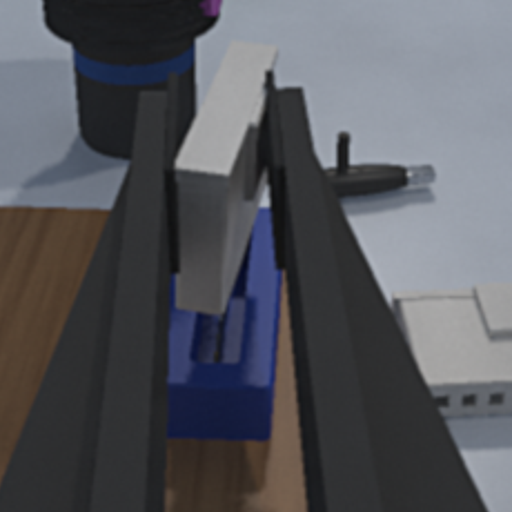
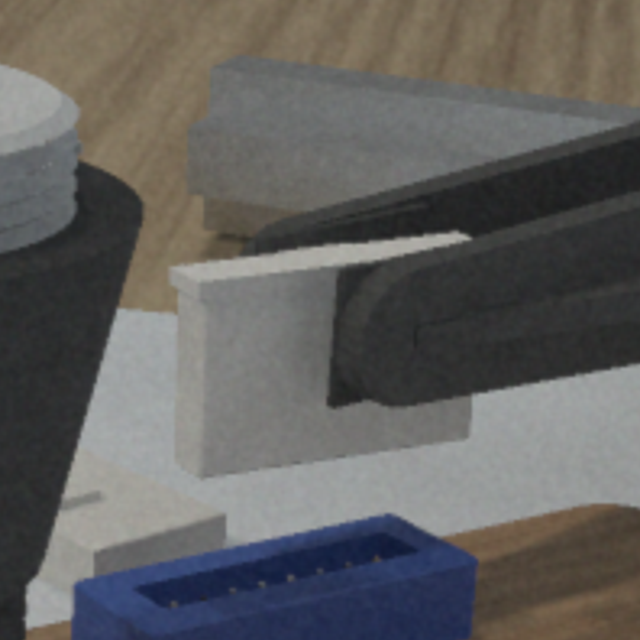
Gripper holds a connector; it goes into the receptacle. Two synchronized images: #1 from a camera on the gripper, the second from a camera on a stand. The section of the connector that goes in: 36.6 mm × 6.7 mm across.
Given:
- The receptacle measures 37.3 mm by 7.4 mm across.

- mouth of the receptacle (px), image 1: [223, 286]
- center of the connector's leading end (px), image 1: [225, 239]
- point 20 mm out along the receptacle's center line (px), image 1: [222, 179]
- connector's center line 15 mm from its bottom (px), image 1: [228, 152]
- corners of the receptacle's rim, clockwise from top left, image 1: [210, 220], [254, 221], [238, 363], [188, 361]
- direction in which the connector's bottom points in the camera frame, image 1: [-0.05, 0.85, 0.53]
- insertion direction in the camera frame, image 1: [-0.01, 0.85, 0.53]
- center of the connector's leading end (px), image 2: [323, 451]
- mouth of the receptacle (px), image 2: [278, 569]
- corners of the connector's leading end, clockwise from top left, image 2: [171, 463], [441, 423], [472, 439], [198, 480]
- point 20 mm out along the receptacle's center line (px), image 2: [288, 408]
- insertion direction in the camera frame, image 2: [-0.01, 0.91, 0.41]
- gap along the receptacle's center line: 13.4 mm
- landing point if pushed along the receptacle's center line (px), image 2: [315, 557]
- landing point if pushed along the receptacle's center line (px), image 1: [226, 310]

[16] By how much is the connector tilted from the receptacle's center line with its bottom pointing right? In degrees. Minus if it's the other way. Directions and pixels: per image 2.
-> +1

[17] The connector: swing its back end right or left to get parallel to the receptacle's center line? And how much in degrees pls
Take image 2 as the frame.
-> 1° right

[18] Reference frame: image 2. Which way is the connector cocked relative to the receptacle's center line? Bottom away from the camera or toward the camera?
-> toward

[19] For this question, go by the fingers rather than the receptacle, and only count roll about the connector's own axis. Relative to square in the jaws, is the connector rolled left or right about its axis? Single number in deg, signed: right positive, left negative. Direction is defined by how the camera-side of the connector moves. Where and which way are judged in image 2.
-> -13

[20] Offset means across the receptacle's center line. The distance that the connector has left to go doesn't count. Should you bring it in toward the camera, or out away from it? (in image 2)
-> In toward the camera

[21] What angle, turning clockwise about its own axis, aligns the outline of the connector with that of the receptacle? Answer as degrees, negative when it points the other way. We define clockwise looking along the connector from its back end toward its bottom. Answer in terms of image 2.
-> -7

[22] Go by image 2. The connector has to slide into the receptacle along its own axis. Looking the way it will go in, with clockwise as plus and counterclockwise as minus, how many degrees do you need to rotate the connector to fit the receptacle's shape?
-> -7°
